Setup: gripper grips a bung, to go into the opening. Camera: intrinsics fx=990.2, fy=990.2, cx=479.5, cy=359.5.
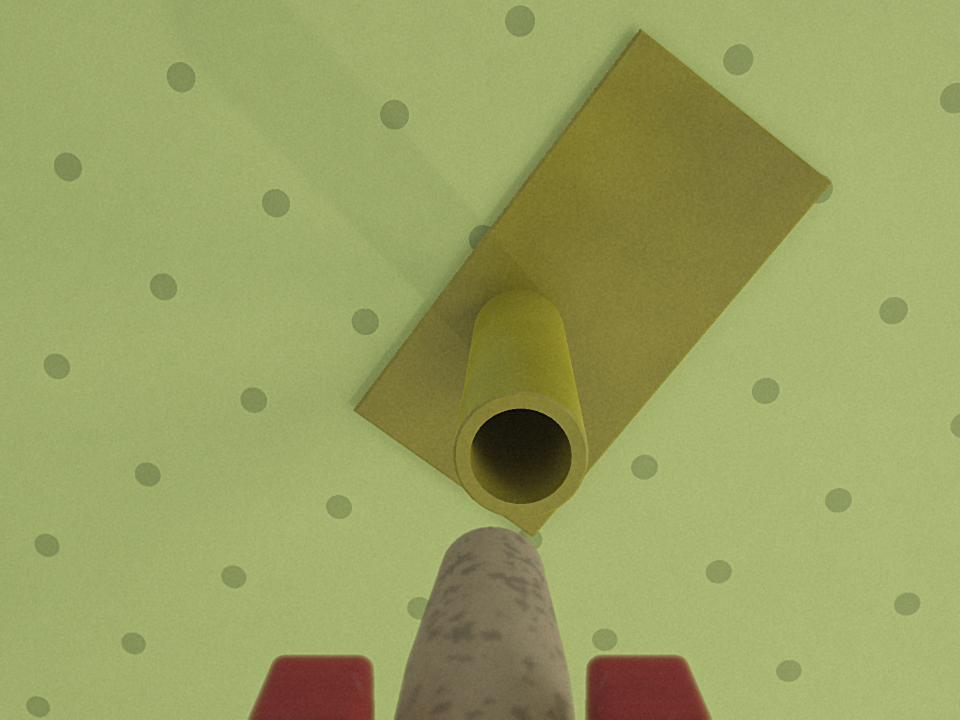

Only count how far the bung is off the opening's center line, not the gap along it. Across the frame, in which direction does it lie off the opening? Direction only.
left
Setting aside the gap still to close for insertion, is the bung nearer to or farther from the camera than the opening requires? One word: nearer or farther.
nearer
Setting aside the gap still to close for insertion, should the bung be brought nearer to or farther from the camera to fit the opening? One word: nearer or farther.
farther
